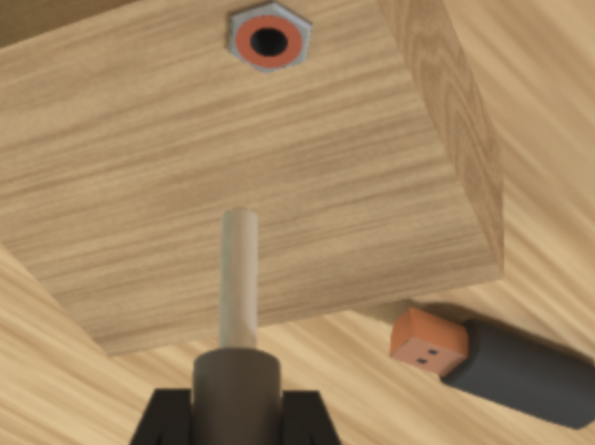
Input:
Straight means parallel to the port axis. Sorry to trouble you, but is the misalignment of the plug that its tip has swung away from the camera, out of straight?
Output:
No

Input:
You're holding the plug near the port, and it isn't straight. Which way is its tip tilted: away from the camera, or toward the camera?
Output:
toward

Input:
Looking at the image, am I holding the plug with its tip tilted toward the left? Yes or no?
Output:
Yes

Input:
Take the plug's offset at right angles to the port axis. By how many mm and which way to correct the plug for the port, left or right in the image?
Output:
1.0 mm right

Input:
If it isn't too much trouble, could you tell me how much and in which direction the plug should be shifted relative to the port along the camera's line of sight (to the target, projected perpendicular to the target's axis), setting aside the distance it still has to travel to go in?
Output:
2.5 mm toward the camera
